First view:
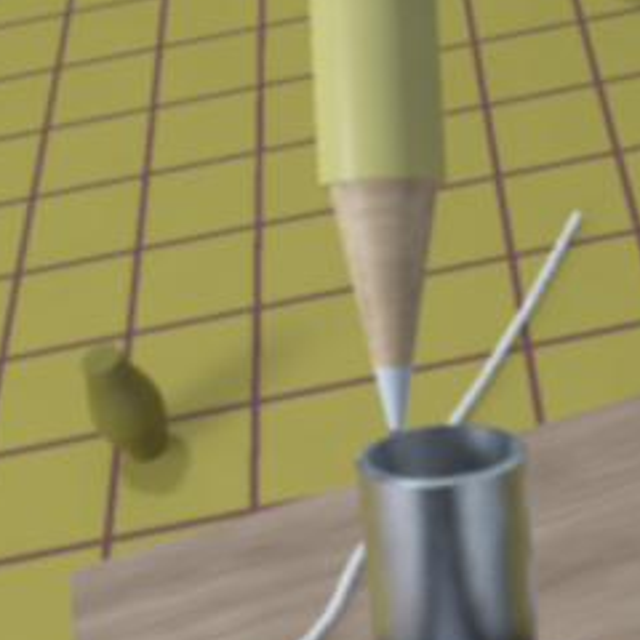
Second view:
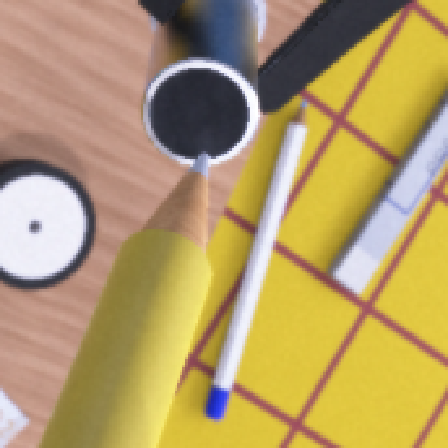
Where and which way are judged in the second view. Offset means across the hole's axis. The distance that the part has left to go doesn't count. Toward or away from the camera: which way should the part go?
Toward the camera
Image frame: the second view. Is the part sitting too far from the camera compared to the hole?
Yes
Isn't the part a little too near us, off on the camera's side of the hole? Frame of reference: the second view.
No
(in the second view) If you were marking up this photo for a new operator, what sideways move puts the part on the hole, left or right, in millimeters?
Left, 1.3 mm
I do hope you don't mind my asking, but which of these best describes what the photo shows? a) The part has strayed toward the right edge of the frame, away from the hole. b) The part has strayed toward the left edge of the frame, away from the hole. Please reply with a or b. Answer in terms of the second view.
a
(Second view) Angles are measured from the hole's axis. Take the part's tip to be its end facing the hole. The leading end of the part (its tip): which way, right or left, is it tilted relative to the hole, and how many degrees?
Right, 10°
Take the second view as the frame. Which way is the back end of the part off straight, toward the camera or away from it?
Away from the camera, by 13°.
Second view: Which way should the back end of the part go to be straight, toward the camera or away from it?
Toward the camera, by 13°.
